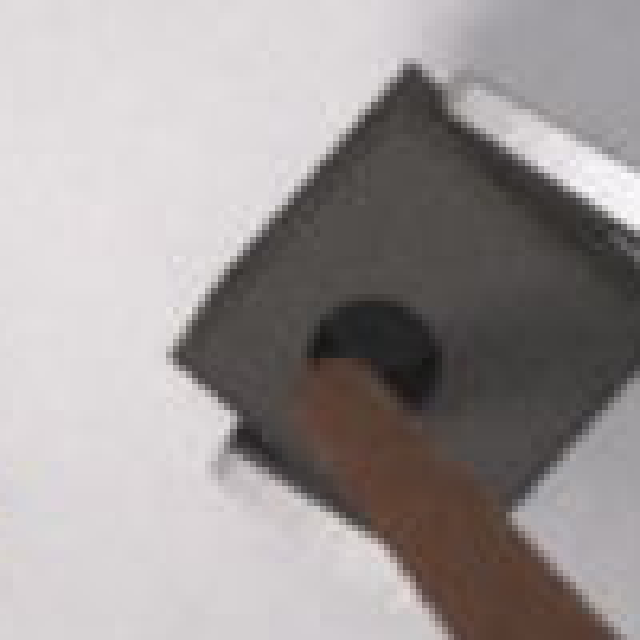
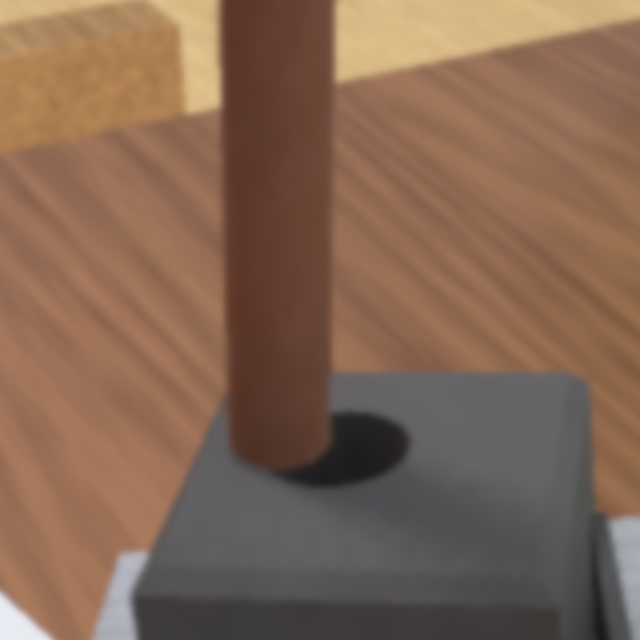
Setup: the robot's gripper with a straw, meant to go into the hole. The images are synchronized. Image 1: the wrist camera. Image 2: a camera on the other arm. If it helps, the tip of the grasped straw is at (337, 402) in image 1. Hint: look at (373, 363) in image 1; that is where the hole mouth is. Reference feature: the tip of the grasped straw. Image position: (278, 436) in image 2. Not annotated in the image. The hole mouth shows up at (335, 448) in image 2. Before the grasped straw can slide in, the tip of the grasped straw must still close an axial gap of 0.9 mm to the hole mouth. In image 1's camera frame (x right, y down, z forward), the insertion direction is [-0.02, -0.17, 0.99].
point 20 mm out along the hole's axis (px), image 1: (363, 405)
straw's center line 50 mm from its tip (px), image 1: (429, 514)
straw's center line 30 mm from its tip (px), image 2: (277, 95)
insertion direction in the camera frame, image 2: [0.10, 0.89, 0.44]
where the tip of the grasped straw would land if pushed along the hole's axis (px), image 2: (279, 446)
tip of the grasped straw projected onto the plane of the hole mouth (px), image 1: (338, 400)
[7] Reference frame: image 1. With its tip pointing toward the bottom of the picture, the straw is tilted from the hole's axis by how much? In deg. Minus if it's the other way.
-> 0.9
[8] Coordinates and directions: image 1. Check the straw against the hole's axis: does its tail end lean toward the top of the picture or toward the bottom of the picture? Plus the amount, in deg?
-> up, 0.9 deg
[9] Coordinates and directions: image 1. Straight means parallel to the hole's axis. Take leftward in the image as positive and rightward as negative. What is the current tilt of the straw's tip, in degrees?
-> 10.6°
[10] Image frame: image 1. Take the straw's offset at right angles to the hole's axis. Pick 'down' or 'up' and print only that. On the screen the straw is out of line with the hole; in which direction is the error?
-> down
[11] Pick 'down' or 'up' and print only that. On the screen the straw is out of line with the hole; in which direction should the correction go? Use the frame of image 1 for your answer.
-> up
